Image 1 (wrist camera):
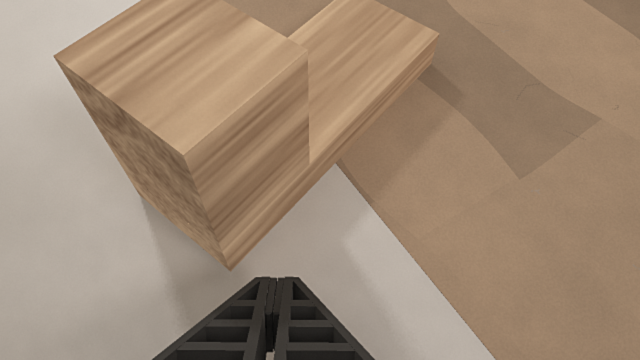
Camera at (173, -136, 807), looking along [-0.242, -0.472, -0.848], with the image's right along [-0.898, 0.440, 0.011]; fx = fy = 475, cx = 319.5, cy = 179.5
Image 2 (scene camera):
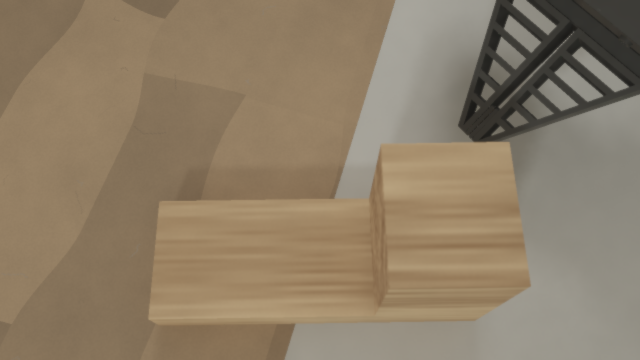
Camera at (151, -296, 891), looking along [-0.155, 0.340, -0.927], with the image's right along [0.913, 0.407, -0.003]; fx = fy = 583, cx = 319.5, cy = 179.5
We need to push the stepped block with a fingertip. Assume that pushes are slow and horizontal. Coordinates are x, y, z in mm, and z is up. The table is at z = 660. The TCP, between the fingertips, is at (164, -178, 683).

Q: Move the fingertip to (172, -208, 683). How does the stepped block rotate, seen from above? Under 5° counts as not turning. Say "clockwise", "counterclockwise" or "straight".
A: clockwise
